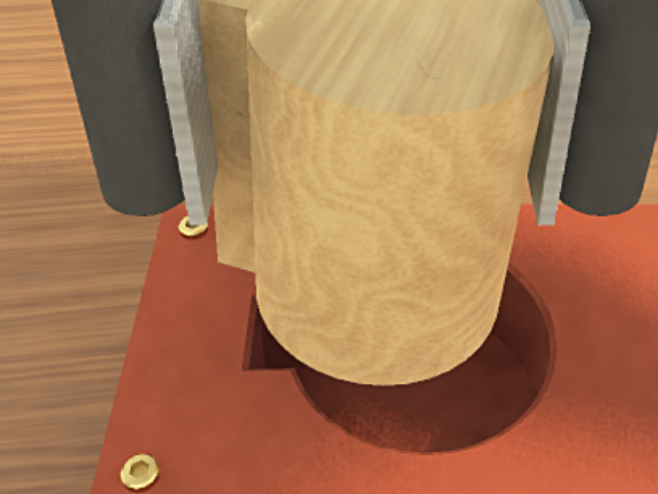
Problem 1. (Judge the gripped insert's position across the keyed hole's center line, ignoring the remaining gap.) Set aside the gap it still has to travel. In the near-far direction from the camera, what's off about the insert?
It's too far from the camera.
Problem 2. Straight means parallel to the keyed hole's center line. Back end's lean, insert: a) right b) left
a
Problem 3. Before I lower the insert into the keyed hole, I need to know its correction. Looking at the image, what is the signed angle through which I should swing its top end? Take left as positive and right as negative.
3°
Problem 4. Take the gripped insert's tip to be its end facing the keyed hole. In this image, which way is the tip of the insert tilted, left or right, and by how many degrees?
Left, 3 degrees
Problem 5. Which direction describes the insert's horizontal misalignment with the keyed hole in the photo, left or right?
Left
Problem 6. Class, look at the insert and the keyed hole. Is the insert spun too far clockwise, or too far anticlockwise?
clockwise
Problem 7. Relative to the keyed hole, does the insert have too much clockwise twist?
Yes.
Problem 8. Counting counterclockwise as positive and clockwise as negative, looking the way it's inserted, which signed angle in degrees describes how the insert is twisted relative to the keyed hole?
-18°
